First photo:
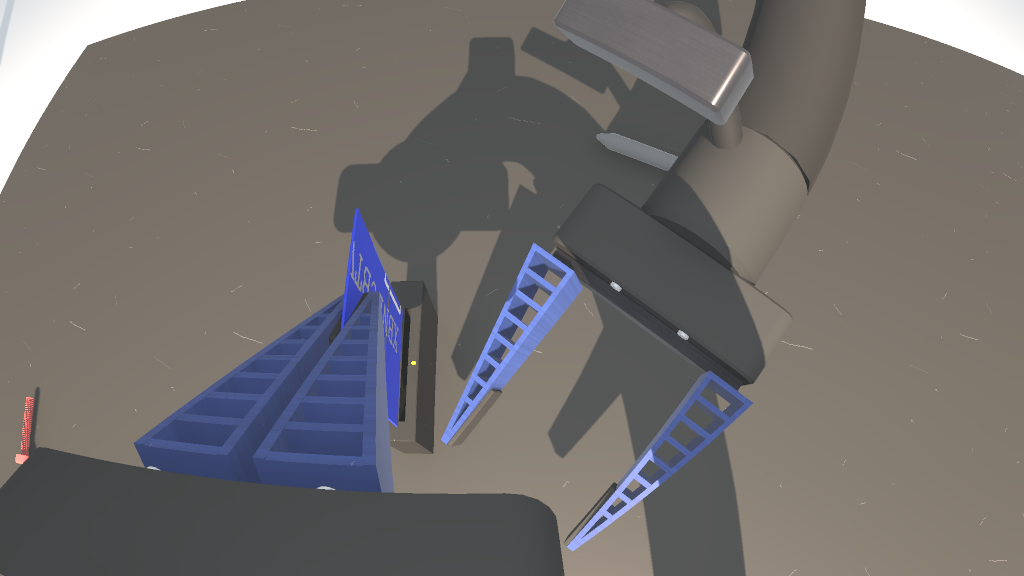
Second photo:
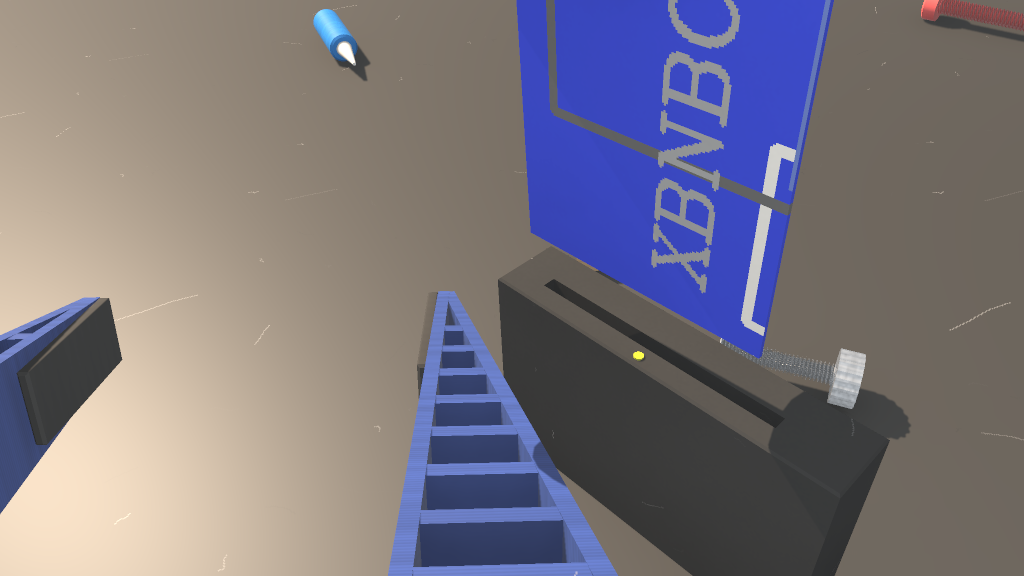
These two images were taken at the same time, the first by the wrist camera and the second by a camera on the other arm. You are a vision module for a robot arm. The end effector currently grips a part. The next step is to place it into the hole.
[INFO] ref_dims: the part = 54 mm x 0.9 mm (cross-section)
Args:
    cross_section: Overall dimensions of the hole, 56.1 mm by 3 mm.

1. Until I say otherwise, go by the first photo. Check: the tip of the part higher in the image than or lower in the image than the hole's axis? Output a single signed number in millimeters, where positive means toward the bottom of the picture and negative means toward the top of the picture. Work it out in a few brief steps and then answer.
Leading end at (399, 367), hole at (404, 363)
Gap along the axis ≈ 11.4 mm
Pushed straight in, it lands at (404, 373)
Its miss has a component of 10.7 px toward the bottom of the picture
Scale that way ≈ 2.04 px/mm
Offset = 10.7 / 2.04 = 5.2 mm
Answer: 5.2
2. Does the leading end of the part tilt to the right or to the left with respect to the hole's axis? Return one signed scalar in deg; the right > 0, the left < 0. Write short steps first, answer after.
Leading end at (399, 367)
50 mm back along its center line: (373, 327)
If it were straight, that would be at (368, 327)
The difference has a component of 5.3 px to the right
At about 2.65 px/mm, that's 5.3 / 2.65 = 2.0 mm
Its top leans asin(2.0 / 50) = 2° that way, so its leading end points to the left
Answer: -2
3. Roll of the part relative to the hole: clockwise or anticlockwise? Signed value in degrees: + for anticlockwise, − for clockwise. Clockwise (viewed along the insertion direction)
1
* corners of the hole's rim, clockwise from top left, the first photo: (405, 308), (411, 308), (405, 421), (398, 421)
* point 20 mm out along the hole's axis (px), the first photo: (395, 349)
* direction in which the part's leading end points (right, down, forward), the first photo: [-0.02, 0.42, 0.91]
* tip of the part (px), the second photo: (634, 288)
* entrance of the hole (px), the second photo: (652, 345)
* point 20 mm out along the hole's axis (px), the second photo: (661, 264)
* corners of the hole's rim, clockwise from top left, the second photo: (543, 285), (553, 278), (785, 418), (775, 428)
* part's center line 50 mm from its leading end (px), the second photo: (647, 35)
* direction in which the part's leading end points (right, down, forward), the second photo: [0.06, 0.75, 0.66]
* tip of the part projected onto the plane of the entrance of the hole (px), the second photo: (631, 333)
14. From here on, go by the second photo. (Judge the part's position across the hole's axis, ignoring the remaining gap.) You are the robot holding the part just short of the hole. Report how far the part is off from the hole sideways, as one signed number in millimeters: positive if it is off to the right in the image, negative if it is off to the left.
-4.4 mm
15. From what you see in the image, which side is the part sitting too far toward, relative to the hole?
The left
